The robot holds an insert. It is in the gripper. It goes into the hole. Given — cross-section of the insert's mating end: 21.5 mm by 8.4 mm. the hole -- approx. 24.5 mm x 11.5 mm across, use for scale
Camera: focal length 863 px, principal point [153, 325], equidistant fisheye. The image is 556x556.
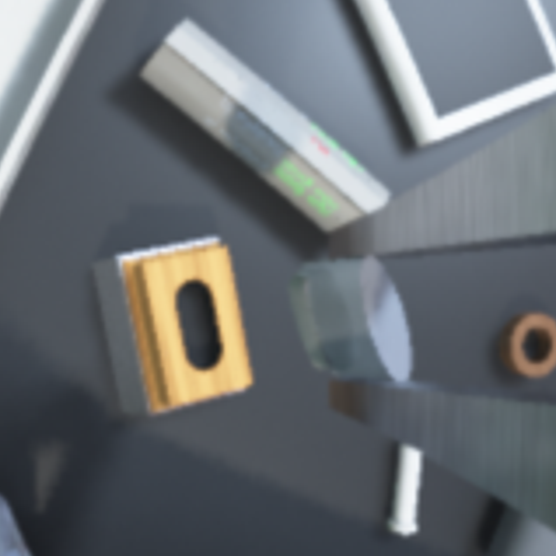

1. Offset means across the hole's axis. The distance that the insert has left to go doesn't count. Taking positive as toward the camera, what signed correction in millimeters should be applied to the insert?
+2.2 mm
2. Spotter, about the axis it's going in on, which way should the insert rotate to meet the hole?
Clockwise
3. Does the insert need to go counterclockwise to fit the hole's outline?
No
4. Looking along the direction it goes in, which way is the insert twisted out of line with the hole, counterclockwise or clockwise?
It's twisted 9° counterclockwise out of line.
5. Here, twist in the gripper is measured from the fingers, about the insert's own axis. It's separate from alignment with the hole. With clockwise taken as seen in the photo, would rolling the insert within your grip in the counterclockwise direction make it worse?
Yes
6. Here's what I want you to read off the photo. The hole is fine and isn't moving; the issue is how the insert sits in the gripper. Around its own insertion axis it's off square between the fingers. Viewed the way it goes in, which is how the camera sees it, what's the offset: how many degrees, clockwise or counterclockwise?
21 degrees counterclockwise
